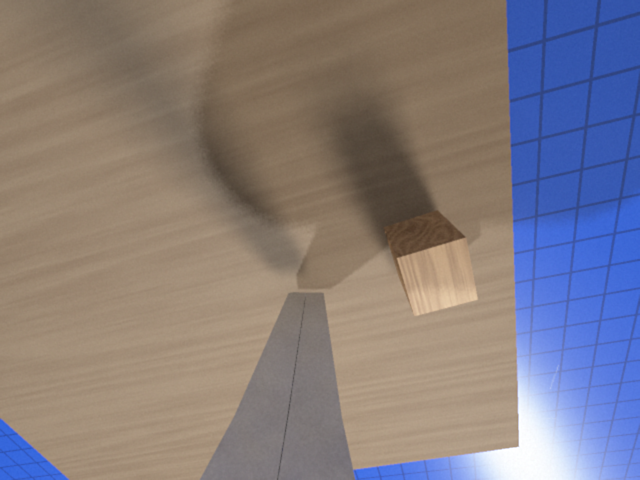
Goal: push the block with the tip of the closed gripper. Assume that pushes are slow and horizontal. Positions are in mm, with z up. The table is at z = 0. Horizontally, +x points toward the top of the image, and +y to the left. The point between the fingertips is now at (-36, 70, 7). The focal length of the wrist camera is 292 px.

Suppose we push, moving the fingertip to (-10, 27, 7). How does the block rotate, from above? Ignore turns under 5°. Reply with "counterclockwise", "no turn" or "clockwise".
clockwise
